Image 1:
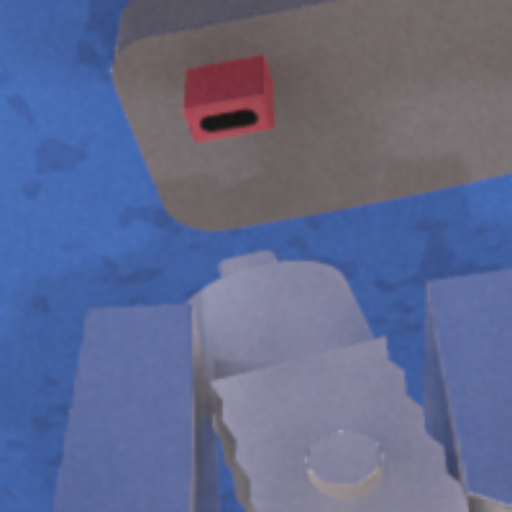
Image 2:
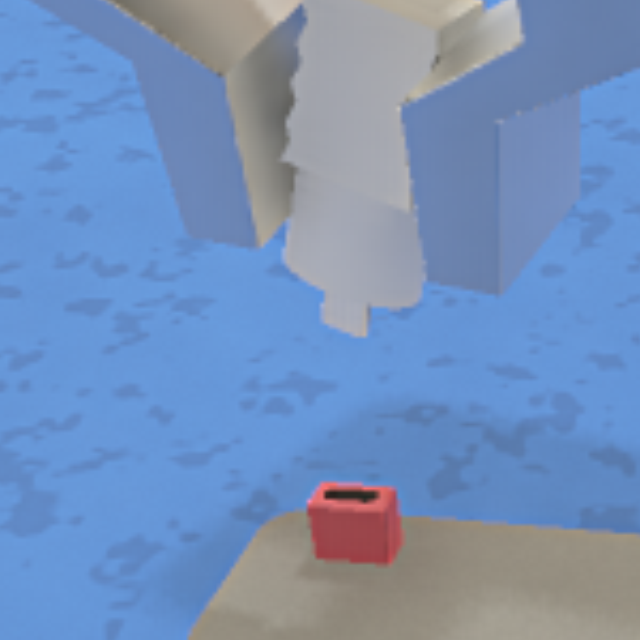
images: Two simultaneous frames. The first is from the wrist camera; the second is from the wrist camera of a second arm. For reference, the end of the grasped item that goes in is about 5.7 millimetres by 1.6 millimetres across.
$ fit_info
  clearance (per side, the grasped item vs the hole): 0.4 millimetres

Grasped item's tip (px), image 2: (344, 327)
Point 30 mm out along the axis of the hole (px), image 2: (316, 266)
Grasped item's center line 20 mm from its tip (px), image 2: (369, 170)
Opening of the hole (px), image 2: (351, 495)
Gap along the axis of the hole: 22.5 mm
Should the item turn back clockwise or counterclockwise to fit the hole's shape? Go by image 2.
counterclockwise
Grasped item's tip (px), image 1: (245, 260)
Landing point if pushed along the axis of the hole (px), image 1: (247, 118)
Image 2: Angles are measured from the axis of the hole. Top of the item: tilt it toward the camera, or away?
Away
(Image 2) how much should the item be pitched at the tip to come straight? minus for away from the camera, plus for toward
+5°
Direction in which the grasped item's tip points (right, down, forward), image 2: [-0.25, 0.78, 0.57]
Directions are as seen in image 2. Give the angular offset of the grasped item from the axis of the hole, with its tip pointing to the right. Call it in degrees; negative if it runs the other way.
-15
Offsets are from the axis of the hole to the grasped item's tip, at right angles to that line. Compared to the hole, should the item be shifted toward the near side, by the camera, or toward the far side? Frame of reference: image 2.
Toward the far side, 0.9 mm.
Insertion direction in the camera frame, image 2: [0.02, 0.82, 0.57]
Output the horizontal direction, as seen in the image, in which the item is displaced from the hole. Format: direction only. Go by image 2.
right
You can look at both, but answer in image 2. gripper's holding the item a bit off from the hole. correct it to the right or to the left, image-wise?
to the left
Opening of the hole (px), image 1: (228, 121)
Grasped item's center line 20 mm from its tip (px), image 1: (302, 399)
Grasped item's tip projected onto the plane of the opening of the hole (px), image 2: (368, 496)
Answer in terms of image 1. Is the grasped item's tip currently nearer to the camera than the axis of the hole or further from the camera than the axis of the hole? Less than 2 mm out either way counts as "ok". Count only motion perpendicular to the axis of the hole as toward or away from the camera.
ok
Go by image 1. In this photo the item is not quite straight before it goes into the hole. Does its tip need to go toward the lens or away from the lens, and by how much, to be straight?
Toward the lens, 6°
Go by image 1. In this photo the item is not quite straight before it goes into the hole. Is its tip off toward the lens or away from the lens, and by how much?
Away from the lens, 6°
